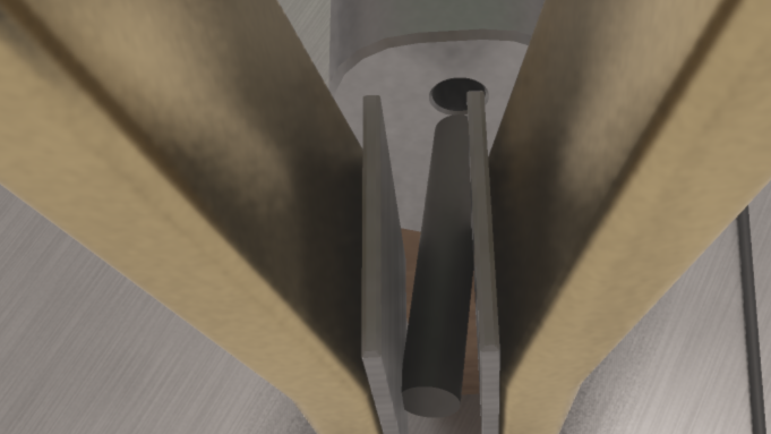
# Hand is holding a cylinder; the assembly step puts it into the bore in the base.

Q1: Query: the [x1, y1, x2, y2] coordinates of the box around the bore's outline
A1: [432, 79, 485, 113]
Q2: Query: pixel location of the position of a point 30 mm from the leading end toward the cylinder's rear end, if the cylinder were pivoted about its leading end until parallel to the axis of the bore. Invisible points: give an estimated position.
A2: x=473, y=395
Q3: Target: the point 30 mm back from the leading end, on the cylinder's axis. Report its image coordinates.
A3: x=432, y=375
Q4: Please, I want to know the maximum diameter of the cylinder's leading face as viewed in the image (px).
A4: 52 px
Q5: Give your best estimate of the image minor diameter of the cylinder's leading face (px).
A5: 36 px
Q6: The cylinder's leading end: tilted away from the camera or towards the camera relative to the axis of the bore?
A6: away
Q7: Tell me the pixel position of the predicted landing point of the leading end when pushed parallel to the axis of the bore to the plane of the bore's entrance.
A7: x=458, y=84
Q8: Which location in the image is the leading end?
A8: x=460, y=133
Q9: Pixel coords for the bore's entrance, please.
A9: x=459, y=97
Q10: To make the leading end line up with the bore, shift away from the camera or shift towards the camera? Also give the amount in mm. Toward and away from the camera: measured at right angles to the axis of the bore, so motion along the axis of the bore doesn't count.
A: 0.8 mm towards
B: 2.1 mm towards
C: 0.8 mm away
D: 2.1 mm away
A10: D
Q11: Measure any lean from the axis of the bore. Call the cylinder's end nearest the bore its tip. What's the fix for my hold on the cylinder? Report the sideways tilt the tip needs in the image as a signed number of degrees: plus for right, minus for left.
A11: -6.8°
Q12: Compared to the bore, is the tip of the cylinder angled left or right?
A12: Right.
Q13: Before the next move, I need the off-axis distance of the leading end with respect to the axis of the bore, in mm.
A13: 2.1 mm
